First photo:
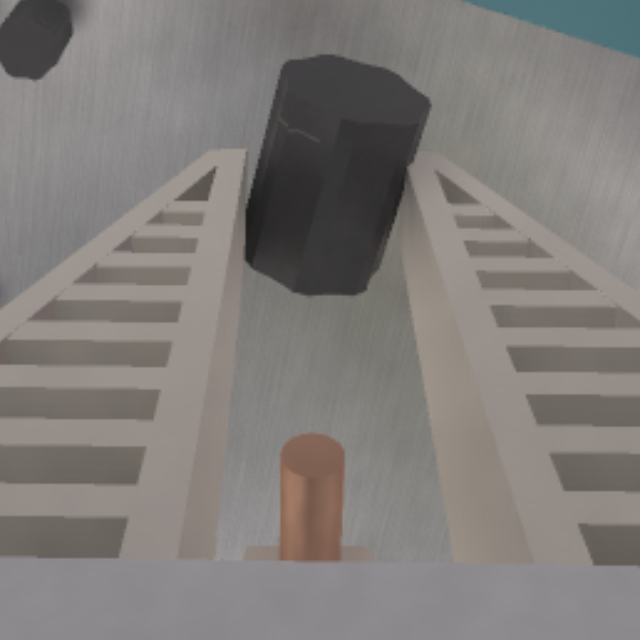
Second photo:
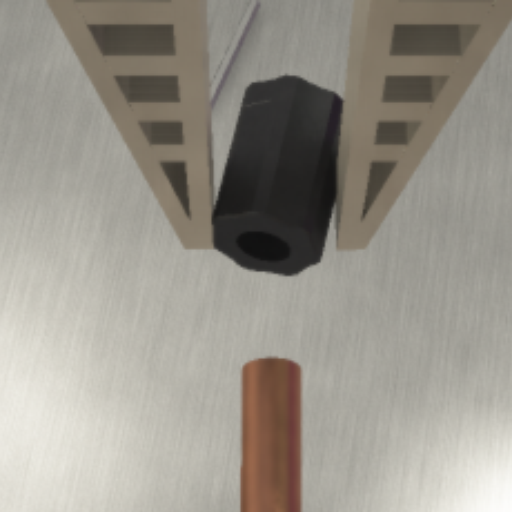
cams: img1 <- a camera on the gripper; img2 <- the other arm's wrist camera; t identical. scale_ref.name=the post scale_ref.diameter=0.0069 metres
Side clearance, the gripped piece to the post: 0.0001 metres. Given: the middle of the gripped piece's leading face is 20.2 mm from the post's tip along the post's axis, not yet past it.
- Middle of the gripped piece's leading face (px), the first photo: [308, 256]
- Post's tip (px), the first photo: [313, 454]
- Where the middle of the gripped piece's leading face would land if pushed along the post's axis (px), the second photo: [262, 393]
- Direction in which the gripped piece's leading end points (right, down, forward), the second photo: [-0.22, 0.95, -0.23]
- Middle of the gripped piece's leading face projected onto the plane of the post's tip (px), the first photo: [304, 407]

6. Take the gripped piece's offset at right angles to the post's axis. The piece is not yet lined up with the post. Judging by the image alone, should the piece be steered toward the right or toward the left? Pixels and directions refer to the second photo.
Toward the right

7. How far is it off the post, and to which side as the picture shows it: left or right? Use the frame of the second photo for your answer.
1.0 mm to the left
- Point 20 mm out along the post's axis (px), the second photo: [271, 215]
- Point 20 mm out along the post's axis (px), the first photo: [317, 300]
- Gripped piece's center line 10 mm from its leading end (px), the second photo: [280, 179]
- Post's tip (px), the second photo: [271, 369]

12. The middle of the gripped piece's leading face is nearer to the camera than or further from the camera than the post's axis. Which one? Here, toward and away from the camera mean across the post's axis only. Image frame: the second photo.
Further
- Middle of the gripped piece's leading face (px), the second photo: [263, 246]

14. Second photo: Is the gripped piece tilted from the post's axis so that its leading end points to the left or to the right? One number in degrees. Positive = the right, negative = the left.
-12

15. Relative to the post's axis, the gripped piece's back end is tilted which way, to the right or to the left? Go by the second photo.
Right

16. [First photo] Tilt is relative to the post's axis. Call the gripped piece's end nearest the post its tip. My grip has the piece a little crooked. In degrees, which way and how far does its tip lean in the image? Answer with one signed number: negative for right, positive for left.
12°

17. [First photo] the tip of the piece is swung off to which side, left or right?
left
